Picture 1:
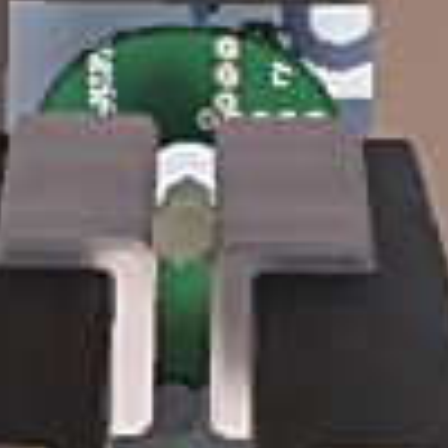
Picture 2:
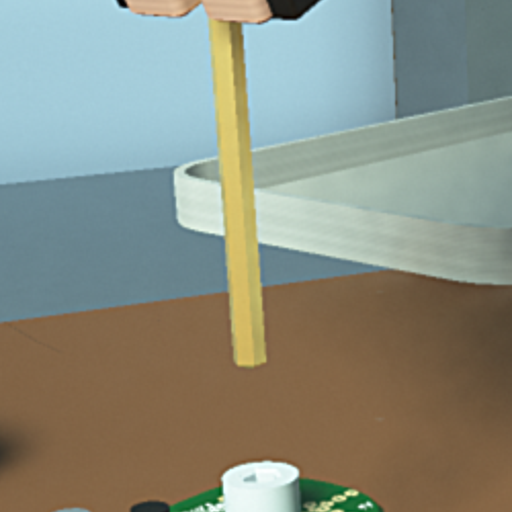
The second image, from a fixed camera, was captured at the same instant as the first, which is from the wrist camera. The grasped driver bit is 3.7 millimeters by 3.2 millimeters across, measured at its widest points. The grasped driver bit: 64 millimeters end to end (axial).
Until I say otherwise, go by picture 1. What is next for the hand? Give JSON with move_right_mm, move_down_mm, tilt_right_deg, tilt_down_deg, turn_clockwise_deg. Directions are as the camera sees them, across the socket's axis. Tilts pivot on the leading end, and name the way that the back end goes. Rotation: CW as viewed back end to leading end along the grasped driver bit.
{"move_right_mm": 0.2, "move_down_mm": -0.1, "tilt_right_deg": 0, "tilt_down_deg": 0, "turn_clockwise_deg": 0}
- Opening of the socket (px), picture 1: (187, 200)
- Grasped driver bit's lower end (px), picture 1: (184, 206)
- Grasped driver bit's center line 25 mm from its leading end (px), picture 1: (184, 214)
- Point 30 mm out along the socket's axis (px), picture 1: (186, 211)
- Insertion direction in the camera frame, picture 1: [0.02, 0.07, 1.00]
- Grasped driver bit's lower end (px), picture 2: (250, 363)
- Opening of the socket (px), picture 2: (260, 475)
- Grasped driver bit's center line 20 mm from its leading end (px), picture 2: (237, 188)
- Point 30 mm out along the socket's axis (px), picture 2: (240, 221)
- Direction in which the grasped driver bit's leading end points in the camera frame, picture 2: [0.01, 0.93, 0.36]
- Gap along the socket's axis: 13.6 mm
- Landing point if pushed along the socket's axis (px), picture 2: (259, 475)
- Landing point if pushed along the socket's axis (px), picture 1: (185, 201)
